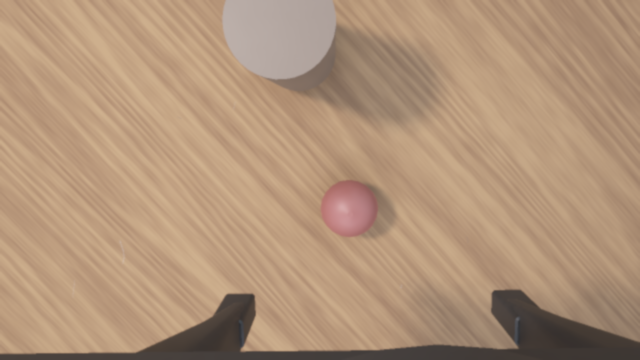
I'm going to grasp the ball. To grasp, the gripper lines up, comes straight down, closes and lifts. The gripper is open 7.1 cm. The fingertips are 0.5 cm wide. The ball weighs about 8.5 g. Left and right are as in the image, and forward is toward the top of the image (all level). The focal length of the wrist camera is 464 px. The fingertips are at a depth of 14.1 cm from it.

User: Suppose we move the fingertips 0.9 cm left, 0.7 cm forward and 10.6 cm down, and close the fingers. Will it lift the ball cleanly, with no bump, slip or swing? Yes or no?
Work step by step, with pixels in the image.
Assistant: Open fingertips: (272, 209) and (406, 207)
Their height above the table: 1.5 cm
Way in: clear.
The fingers overlap it by 1.5 cm from their tips.
Width at the pads: 2.9 cm
Once gripped, the pads press on it about 5° from head-on.
Weight: about 8.5 g
Center of mass: (349, 208), 0.0 cm horizontally from the middle of where it's gripped
The pads can hold that.
Answer: Yes

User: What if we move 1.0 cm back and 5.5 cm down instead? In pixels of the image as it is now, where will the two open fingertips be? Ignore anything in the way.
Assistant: (278, 274) and (445, 271)

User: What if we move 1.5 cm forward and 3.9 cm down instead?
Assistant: (272, 227) and (458, 224)
